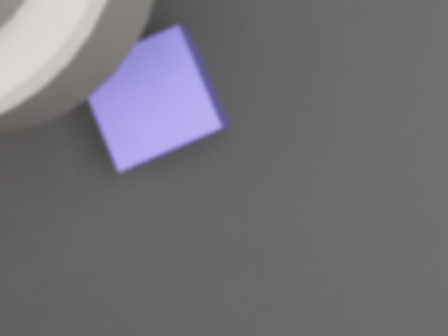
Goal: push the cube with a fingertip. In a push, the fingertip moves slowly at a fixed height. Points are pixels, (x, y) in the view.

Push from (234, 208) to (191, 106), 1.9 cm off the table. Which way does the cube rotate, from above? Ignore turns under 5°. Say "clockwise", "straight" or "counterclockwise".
counterclockwise

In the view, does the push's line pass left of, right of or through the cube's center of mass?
Right of it

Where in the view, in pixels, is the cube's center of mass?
(156, 99)

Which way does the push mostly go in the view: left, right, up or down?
up
